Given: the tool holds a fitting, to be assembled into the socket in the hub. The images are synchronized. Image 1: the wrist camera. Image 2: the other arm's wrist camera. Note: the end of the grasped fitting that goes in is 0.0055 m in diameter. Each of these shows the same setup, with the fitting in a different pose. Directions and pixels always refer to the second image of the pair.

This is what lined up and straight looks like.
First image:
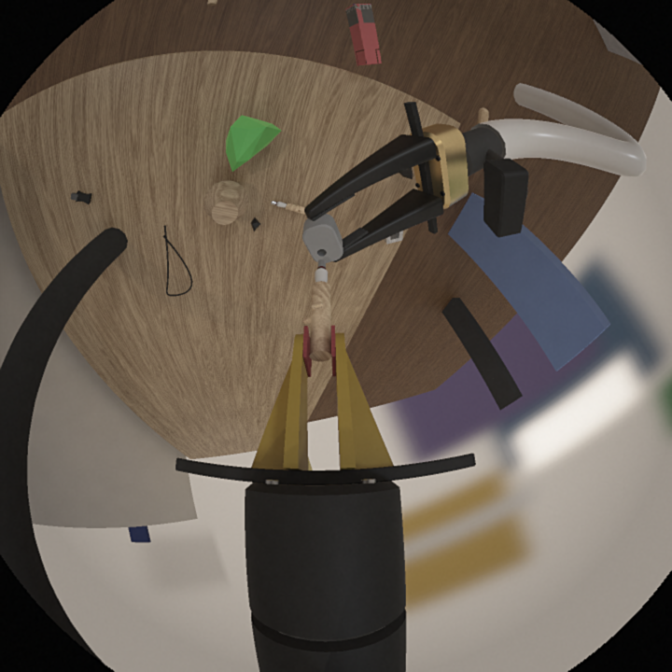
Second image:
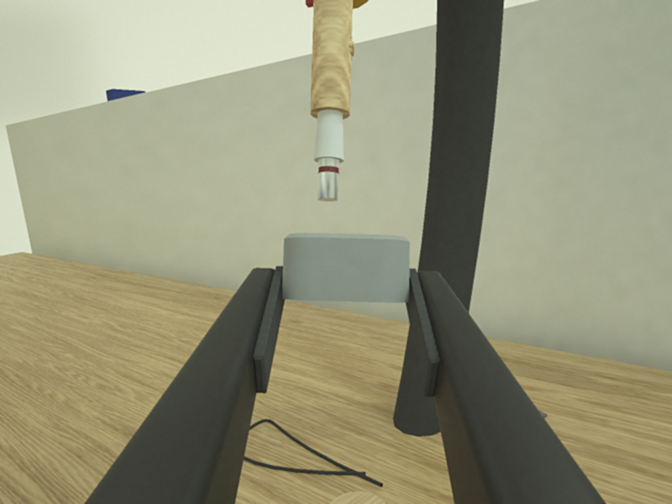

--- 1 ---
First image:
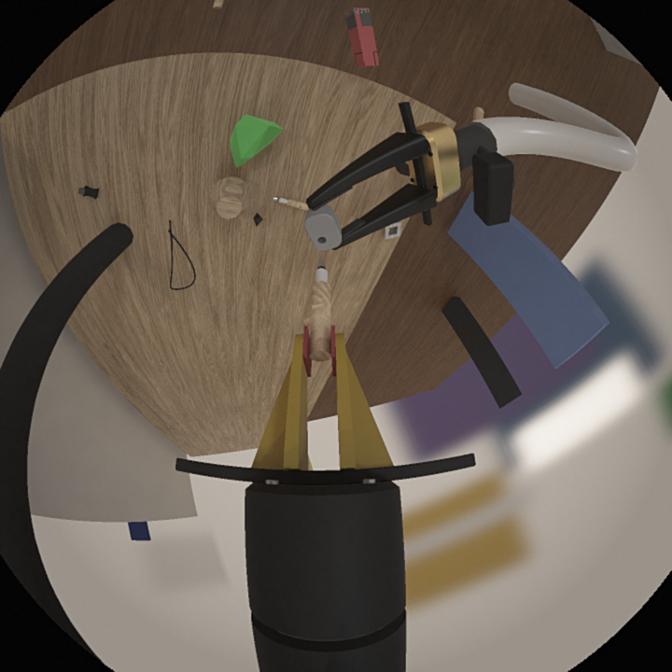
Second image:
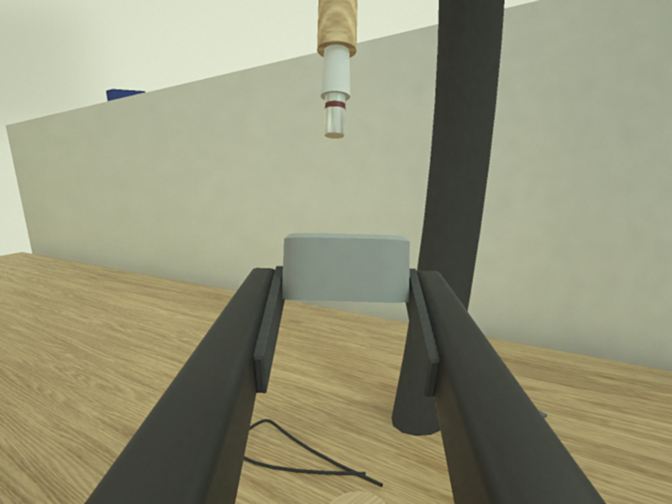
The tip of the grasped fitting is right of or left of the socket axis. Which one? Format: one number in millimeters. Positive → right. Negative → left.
1.3
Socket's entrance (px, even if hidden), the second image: x=326, y=237
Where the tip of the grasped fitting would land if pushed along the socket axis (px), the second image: x=331, y=237
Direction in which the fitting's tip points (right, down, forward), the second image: [-0.03, 1.00, -0.06]

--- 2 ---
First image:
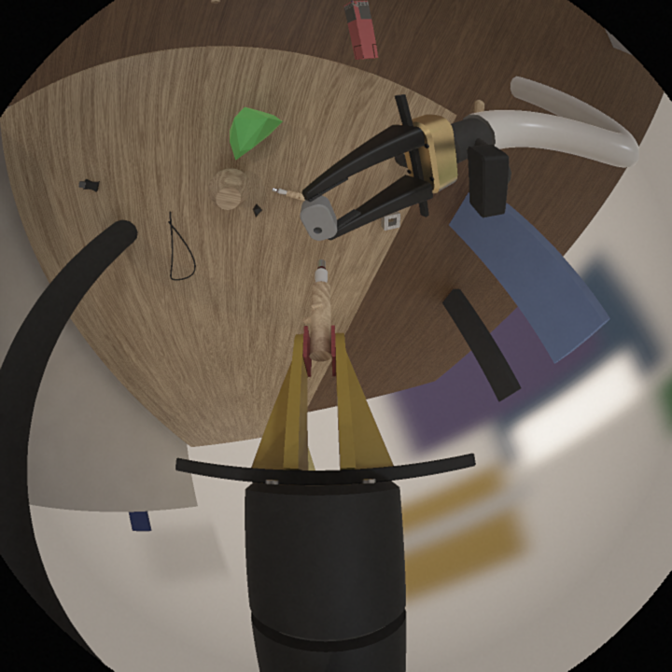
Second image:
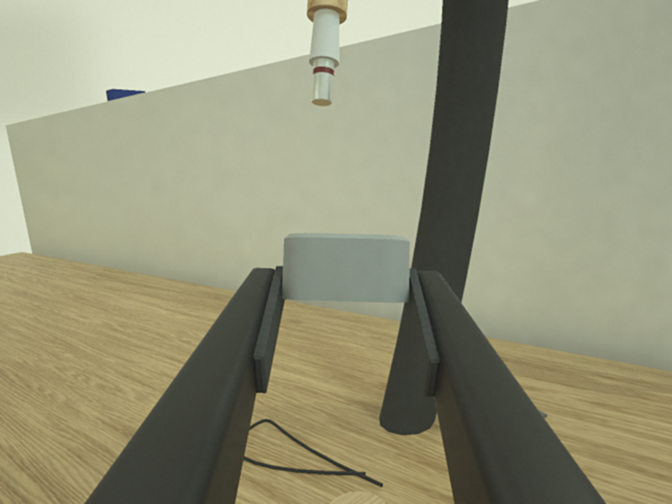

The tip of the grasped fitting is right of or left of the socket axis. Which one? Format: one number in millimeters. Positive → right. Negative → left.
-2.3
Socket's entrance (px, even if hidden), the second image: x=326, y=237
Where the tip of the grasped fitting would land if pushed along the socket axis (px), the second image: x=317, y=236
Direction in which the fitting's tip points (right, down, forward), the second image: [-0.06, 1.00, -0.04]
